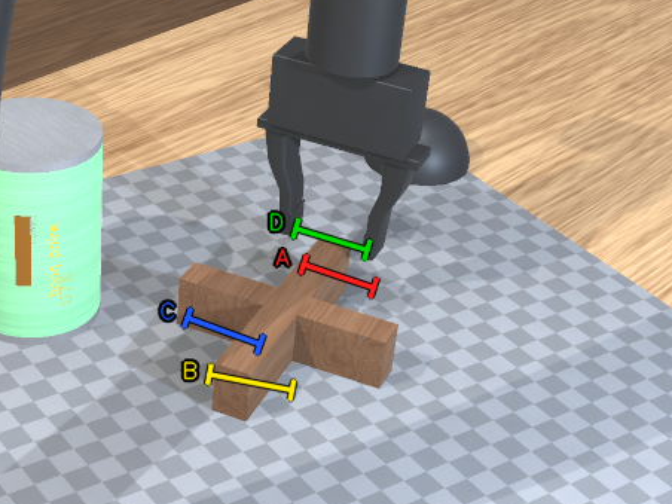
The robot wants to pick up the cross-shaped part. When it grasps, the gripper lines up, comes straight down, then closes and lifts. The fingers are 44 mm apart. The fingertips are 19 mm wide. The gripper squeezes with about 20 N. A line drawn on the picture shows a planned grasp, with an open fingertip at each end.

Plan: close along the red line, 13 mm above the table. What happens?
It's held firmly, and lifts cleanly.
